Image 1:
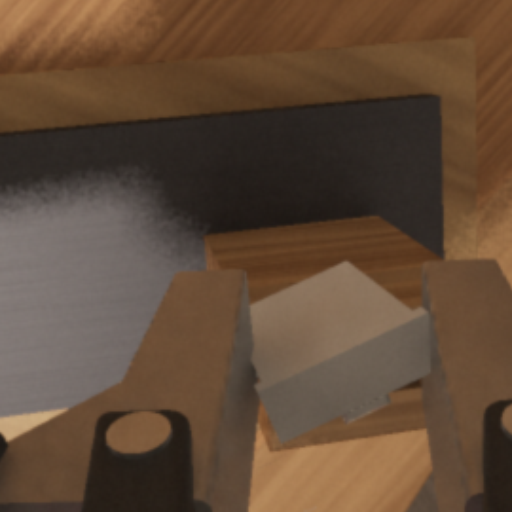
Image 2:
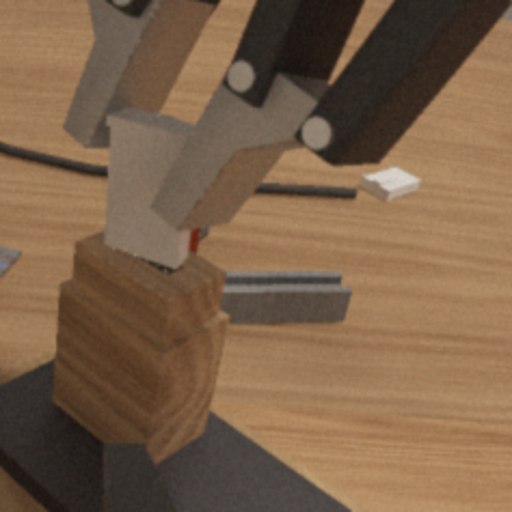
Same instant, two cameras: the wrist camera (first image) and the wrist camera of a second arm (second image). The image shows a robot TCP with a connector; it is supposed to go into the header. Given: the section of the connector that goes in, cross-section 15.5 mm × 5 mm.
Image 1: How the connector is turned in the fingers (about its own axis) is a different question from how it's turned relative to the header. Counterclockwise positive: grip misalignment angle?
+20°
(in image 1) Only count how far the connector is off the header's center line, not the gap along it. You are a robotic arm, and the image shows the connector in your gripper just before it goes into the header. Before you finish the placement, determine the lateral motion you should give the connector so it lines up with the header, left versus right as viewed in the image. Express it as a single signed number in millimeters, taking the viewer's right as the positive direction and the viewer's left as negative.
+13.3 mm
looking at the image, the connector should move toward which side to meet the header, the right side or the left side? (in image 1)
the right side
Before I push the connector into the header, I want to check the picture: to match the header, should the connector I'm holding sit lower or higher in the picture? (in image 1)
lower
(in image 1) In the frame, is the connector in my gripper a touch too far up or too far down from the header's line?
up
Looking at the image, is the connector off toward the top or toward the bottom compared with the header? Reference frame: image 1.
It's off toward the top of the image.
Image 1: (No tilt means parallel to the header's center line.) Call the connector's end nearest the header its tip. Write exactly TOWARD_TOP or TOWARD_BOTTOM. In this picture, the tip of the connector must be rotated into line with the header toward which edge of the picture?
TOWARD_TOP
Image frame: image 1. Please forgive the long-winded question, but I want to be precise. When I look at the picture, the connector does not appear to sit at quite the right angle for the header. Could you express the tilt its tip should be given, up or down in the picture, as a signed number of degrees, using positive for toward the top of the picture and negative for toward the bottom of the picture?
+3°
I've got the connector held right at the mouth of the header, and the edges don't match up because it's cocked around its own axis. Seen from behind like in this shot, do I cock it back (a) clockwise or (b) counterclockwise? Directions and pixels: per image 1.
a
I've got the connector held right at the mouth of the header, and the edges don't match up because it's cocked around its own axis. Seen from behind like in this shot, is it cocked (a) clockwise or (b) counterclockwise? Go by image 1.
b
